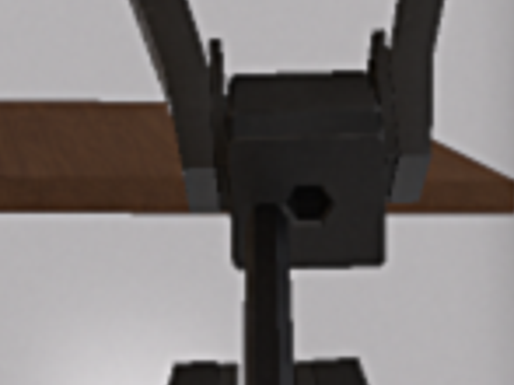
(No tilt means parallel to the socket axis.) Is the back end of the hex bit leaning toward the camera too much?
Yes

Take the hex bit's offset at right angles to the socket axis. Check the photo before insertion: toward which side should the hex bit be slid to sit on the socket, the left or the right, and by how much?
The right, 6 mm

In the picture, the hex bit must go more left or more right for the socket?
More right

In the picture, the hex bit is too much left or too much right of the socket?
Too much left
